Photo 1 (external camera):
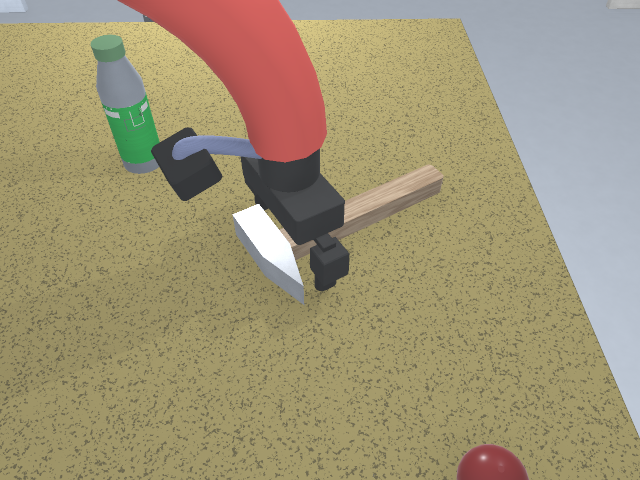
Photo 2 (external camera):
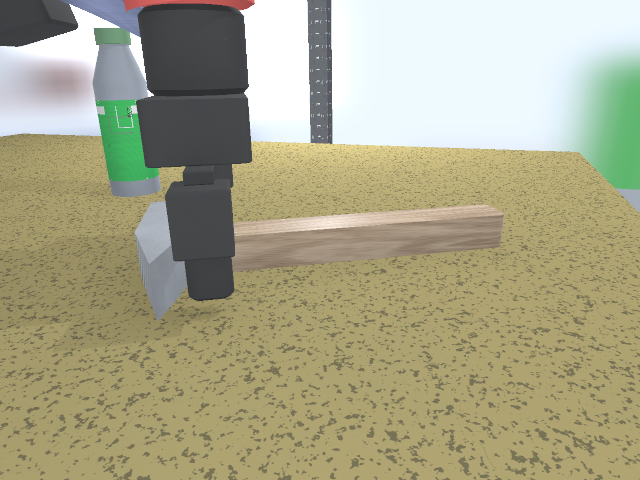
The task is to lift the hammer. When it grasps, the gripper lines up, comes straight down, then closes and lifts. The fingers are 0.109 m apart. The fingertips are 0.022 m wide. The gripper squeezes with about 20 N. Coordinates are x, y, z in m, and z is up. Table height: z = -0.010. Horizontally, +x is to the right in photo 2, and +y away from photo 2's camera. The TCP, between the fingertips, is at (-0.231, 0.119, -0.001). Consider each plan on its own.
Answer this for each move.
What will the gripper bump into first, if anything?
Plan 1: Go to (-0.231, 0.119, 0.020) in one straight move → Nothing
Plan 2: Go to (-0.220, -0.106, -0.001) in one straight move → The hammer
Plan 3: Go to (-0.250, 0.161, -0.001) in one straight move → The hammer
